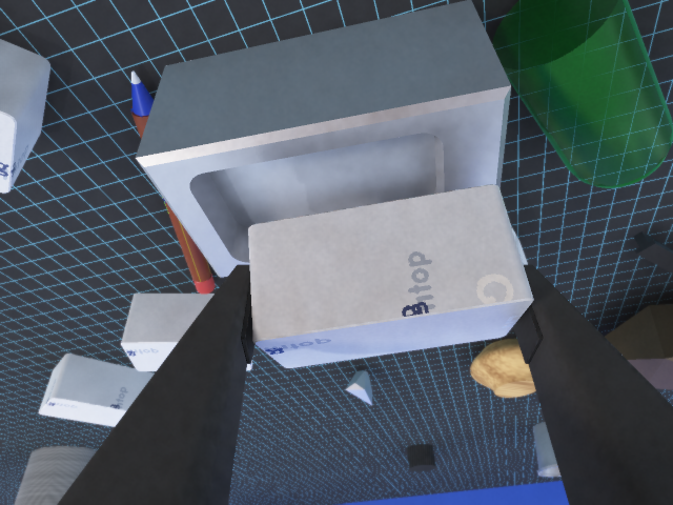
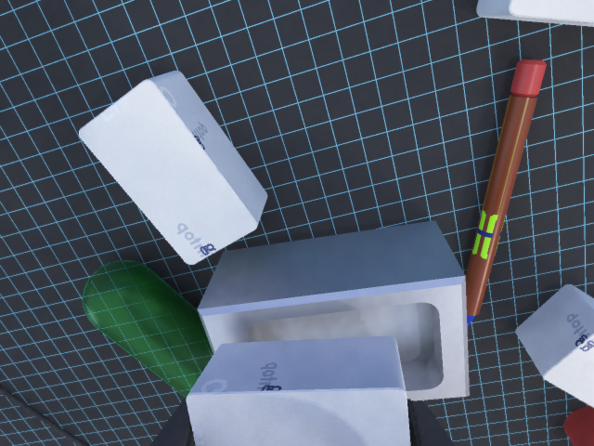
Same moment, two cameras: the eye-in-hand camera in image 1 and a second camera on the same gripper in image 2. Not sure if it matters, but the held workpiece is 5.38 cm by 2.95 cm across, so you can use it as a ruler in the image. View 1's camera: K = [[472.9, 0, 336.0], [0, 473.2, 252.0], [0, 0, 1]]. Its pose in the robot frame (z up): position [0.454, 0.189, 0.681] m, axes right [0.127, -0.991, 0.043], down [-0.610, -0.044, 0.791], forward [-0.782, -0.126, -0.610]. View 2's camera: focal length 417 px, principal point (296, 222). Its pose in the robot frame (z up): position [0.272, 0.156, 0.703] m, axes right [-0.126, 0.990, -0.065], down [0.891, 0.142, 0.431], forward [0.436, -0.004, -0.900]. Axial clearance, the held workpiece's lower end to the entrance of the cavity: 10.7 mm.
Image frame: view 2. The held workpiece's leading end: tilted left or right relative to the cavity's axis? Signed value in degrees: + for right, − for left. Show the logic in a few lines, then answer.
Leading end at (309, 383)
20 mm back along its center line: (300, 429)
If it were straight, that would be at (306, 443)
The difference has a component of 5.3 px left
At about 3.86 px/mm, that's 5.3 / 3.86 = 1.4 mm
Its tail end leans asin(1.4 / 20) = 4° that way, so its leading end points right
=> 4
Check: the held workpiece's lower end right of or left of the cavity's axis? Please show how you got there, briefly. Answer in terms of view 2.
Leading end at (309, 383), cavity at (346, 356)
Gap along the axis ≈ 10.7 mm
Pushed straight in, it lands at (310, 358)
Its miss has a component of 35.8 px left
Scale that way ≈ 3.09 px/mm
Offset = 35.8 / 3.09 = 11.6 mm
=> left
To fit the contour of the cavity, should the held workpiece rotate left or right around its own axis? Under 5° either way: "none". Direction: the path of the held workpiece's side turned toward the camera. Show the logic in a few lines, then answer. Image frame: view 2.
Across its leading end, its midline runs from (224, 386) to (400, 381)
Matched to the cavity, that would run from (225, 389) to (399, 377)
So it's rolled about 3° right
=> none
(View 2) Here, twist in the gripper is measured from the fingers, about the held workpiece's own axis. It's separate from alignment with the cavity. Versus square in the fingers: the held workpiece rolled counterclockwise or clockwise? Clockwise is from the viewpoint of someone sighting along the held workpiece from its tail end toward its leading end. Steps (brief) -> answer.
Across its leading end, its midline runs from (224, 386) to (400, 381)
Square in the fingers, that would run from (223, 376) to (400, 391)
So it's rolled about 7° counterclockwise
=> counterclockwise
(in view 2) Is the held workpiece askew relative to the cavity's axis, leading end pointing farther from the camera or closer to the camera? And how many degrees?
13° farther
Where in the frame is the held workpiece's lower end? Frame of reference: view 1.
(374, 234)
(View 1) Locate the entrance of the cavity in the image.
(324, 207)
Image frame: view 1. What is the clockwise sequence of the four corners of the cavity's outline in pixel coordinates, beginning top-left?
(181, 177), (443, 128), (445, 232), (237, 265)
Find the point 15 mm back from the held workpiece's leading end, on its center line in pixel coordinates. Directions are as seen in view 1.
(384, 293)
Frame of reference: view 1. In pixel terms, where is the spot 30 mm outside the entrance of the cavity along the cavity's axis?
(328, 310)
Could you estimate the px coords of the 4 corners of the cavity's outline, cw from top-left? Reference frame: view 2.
(243, 323), (438, 300), (444, 387), (268, 403)
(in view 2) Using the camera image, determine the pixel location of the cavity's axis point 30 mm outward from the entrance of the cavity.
(351, 439)
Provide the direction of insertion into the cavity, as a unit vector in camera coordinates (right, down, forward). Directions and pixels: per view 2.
[0.07, -0.43, 0.90]
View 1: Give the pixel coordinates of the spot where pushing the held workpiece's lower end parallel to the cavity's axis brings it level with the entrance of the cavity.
(370, 201)
